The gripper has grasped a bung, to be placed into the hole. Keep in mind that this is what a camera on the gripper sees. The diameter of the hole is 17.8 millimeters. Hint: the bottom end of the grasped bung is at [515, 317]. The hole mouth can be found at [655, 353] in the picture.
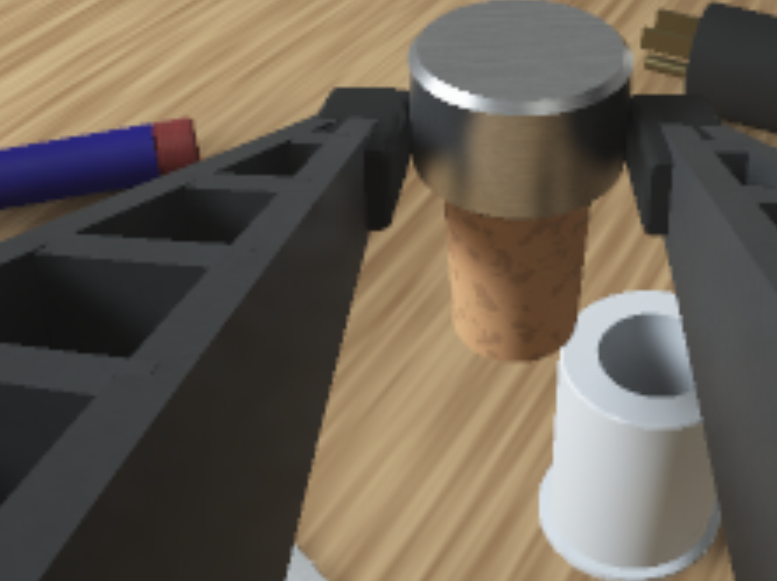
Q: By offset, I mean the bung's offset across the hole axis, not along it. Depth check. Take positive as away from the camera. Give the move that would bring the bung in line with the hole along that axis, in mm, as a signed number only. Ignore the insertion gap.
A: +14
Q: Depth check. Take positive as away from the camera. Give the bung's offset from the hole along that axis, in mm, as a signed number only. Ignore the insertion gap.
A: -14
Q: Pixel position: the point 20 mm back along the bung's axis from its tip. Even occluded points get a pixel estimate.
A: [517, 196]
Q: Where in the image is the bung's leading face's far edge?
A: [522, 276]
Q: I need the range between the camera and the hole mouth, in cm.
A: 15.2 cm
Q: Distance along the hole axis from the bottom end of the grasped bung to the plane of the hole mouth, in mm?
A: 20 mm
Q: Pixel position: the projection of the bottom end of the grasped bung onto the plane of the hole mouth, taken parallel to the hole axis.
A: [513, 413]
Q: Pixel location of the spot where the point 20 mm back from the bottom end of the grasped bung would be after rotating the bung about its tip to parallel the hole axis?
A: [517, 196]
